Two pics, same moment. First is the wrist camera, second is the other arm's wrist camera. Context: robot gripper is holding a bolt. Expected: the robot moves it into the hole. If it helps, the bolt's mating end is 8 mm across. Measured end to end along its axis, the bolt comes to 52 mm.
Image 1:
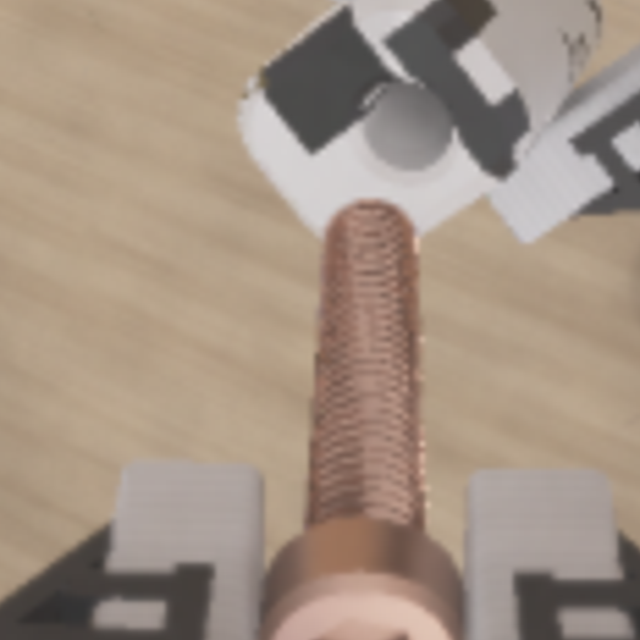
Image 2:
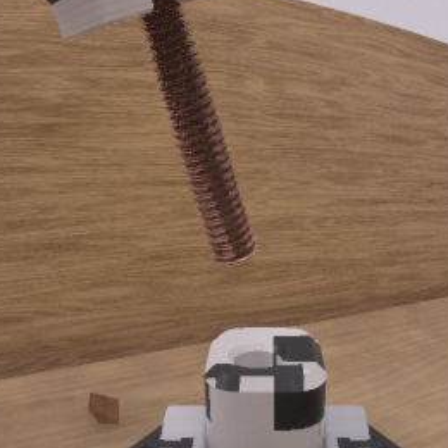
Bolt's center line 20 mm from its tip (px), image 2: (200, 143)
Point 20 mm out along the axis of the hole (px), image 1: (326, 218)
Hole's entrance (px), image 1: (402, 130)
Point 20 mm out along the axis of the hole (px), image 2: (257, 245)
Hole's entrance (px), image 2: (257, 355)
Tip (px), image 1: (370, 238)
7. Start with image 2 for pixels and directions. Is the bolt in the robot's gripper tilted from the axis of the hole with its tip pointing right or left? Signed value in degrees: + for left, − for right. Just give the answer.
-14.6
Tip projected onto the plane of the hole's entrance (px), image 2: (237, 358)
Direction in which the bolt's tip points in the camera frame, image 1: [0.05, -0.45, 0.89]
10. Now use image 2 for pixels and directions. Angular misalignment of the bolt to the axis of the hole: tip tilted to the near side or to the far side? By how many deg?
Far side, 11.7 degrees
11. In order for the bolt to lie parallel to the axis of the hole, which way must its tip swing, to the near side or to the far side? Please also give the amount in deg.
Near side, 11.7 degrees
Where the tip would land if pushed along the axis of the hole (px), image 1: (437, 154)
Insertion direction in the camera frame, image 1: [0.36, -0.38, 0.85]
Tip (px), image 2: (235, 255)
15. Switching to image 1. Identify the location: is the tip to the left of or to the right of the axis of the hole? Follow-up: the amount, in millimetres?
Right, 3.4 mm
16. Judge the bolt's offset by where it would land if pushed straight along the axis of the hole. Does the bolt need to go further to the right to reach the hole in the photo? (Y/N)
N
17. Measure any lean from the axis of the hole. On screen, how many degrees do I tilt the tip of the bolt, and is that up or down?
2.8°, down
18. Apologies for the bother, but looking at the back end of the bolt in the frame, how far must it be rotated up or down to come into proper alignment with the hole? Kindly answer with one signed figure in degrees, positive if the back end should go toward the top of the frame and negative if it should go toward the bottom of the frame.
+2.8°
